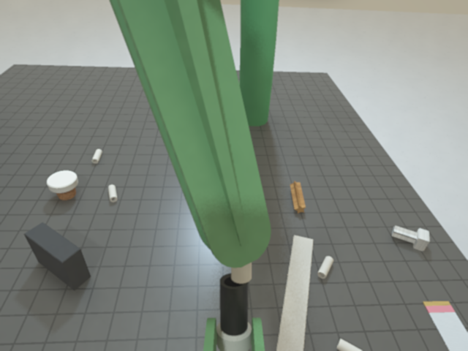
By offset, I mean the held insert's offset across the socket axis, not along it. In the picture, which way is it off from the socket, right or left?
right

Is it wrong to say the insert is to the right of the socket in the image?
No

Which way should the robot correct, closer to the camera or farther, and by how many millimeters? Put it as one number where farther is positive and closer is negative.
+7 mm

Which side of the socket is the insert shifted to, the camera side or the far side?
The camera side, 7 mm.

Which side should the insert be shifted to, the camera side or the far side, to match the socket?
The far side, 7 mm.
